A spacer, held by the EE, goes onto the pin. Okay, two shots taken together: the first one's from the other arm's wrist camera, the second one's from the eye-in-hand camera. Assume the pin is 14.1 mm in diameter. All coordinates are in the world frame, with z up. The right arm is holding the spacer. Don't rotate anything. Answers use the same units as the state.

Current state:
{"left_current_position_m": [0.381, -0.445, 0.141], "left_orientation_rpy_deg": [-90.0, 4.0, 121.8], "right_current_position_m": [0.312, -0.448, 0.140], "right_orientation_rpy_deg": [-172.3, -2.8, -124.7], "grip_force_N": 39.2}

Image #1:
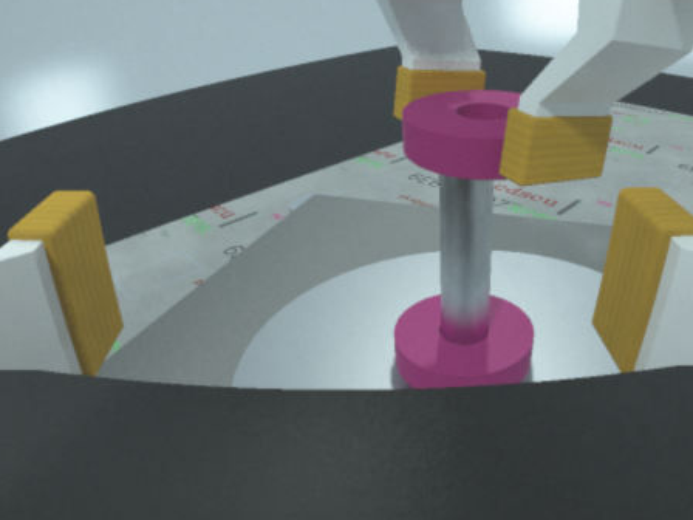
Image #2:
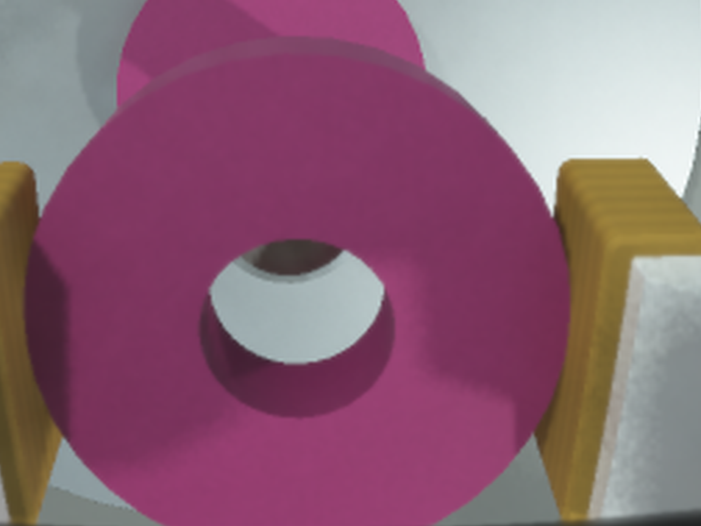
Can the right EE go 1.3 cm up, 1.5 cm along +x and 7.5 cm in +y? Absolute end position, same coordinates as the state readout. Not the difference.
[0.327, -0.373, 0.153]
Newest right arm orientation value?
[-172.3, -2.8, -124.7]
